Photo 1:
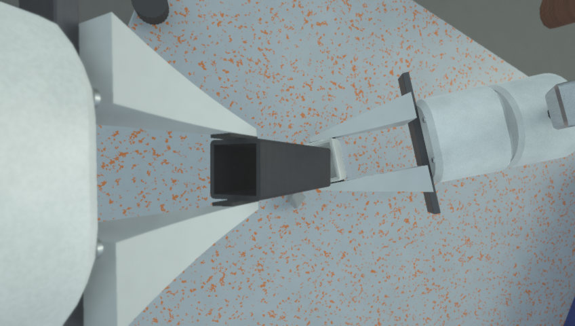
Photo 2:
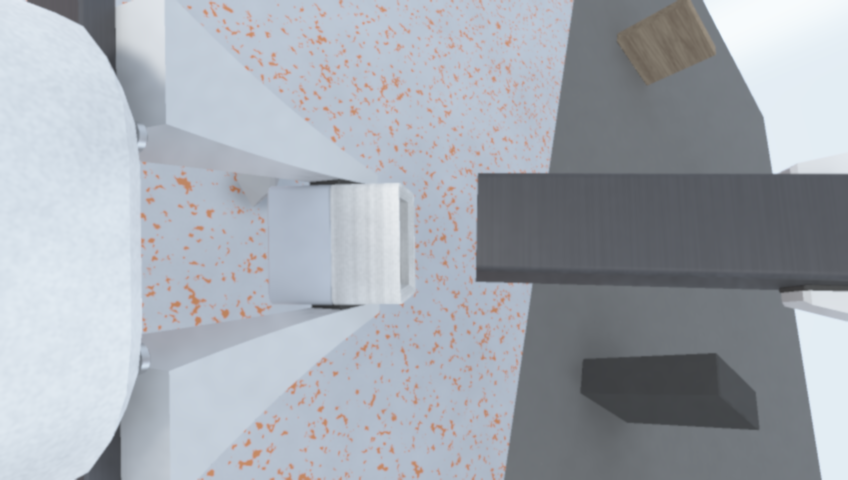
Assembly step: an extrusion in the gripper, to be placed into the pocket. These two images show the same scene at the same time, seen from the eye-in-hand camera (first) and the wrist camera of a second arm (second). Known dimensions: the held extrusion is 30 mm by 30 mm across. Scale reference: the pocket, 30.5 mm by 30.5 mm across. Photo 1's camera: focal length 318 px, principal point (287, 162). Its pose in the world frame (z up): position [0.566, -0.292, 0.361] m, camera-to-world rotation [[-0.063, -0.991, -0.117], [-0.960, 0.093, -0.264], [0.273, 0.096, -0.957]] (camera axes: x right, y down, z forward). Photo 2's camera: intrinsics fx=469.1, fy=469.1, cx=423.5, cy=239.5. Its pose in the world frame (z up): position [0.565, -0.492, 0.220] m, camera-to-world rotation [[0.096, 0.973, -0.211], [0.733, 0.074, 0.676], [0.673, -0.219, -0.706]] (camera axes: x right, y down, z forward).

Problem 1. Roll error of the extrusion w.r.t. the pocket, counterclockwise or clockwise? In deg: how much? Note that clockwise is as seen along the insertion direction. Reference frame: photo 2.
Clockwise, 11 deg

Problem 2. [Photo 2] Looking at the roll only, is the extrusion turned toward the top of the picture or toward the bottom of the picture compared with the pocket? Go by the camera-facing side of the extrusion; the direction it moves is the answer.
Up

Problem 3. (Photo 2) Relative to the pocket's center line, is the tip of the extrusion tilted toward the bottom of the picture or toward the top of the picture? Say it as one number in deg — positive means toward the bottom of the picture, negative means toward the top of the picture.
-2
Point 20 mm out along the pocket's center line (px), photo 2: (467, 242)
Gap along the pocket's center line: 23.1 mm
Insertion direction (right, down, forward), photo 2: [-0.99, 0.02, 0.11]
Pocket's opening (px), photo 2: (408, 243)
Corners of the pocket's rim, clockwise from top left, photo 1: (296, 149), (328, 142), (336, 177), (303, 183)
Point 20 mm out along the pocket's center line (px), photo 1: (307, 164)
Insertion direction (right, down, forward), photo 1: [0.43, -0.03, 0.90]

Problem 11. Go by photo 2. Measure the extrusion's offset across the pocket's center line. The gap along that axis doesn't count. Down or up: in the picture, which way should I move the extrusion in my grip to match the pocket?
down

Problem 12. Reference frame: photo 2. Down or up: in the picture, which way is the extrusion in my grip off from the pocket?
up
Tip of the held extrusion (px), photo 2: (476, 231)
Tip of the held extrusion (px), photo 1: (312, 167)
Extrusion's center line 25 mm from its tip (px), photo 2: (556, 232)
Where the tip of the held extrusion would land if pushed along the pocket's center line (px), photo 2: (405, 232)
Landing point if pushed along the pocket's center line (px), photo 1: (322, 166)

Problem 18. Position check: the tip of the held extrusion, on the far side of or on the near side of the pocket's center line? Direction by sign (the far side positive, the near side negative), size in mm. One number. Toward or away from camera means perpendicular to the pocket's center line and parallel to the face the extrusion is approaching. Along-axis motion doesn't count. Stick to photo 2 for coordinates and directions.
-5.0

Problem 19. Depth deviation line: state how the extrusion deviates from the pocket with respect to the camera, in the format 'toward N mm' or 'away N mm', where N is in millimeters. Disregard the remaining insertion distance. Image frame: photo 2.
toward 5.0 mm
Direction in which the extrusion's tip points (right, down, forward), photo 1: [0.44, 0.00, 0.90]
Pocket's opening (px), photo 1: (315, 163)
